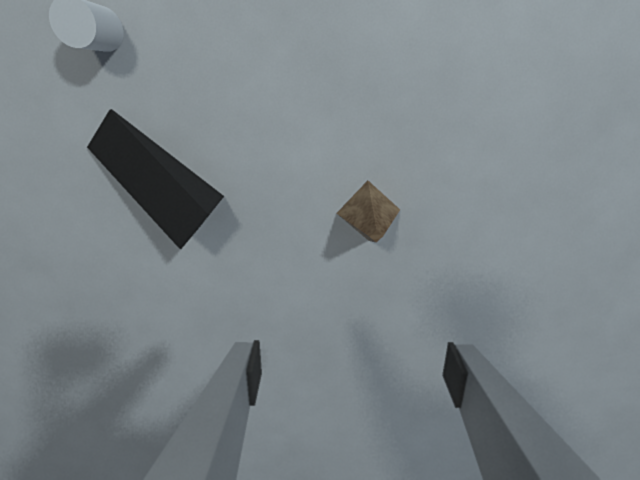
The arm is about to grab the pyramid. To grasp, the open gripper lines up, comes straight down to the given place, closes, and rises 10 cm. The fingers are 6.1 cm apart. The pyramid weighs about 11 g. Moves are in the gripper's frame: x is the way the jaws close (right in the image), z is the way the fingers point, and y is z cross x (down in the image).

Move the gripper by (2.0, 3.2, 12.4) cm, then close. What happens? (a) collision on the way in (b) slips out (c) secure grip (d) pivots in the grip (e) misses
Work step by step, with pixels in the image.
Open fingertips: (322, 268) and (413, 269)
Their height above the table: 2.6 cm
Way in: clear.
Between the pads: nothing. They close 1.3 cm to the side of it.
Answer: e

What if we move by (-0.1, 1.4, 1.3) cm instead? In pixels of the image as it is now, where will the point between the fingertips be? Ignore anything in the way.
(346, 364)

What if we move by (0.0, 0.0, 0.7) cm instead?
(351, 344)
